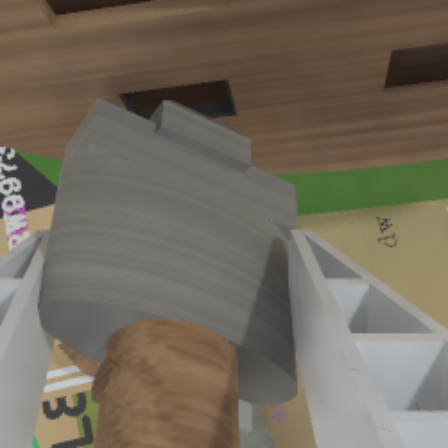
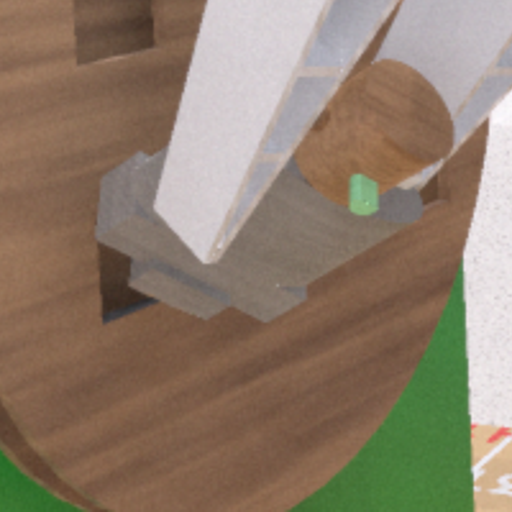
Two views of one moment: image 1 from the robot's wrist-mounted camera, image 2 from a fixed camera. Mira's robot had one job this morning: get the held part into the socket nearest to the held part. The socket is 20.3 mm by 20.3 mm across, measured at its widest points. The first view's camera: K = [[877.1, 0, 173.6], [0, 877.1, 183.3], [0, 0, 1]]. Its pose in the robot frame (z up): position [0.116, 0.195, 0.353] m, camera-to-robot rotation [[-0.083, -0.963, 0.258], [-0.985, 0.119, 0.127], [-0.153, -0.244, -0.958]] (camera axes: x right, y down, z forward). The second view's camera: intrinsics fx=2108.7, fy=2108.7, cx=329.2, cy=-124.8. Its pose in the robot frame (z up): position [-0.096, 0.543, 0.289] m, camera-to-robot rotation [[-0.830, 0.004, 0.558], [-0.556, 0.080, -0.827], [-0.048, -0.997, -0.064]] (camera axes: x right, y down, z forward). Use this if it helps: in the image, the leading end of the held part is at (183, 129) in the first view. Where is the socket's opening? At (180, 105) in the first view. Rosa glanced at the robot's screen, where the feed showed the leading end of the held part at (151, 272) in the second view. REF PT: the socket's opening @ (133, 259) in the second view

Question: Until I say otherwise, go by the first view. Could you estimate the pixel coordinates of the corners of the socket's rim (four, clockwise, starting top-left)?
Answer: (121, 94), (224, 81), (233, 114), (141, 126)
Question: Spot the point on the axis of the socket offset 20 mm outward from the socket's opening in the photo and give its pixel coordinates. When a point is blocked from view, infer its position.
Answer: (188, 199)
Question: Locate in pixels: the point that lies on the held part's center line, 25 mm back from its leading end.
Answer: (179, 220)
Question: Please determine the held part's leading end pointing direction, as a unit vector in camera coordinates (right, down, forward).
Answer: [0.04, -0.72, 0.70]
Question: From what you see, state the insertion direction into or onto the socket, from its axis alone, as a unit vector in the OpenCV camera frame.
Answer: [-0.08, -0.96, 0.26]
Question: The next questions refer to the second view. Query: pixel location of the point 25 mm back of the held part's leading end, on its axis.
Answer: (231, 222)
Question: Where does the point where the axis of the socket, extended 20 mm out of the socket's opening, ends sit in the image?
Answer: (211, 269)
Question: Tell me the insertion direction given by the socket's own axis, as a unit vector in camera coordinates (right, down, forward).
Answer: [-0.83, 0.00, 0.56]
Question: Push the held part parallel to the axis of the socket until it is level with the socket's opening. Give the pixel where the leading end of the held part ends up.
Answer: (134, 269)
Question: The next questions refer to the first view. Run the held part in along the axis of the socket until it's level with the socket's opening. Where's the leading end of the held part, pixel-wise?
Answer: (182, 108)
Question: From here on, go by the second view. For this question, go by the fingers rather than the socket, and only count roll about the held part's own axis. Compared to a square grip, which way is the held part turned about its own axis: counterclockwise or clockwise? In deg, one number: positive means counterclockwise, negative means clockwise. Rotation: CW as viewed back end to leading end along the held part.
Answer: -29
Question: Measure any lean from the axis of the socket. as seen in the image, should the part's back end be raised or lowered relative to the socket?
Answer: it should be lowered.
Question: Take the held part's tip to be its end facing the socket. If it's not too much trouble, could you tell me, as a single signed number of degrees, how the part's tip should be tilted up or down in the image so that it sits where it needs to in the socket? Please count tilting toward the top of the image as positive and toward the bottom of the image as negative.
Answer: +28°
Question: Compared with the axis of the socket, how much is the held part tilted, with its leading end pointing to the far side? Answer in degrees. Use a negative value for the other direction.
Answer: 12
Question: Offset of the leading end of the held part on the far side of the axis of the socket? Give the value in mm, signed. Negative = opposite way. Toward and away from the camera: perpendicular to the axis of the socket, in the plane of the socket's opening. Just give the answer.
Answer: 0.7
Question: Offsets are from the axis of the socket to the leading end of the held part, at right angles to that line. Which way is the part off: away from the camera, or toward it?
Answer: away
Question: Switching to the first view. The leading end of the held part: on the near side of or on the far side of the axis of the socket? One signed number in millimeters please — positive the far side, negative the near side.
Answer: 2.2
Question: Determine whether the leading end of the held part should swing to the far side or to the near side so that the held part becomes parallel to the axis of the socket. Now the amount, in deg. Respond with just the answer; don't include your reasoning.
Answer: 29 degrees to the near side
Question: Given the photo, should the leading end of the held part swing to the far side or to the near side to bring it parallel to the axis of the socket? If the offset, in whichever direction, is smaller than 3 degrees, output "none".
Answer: Near side
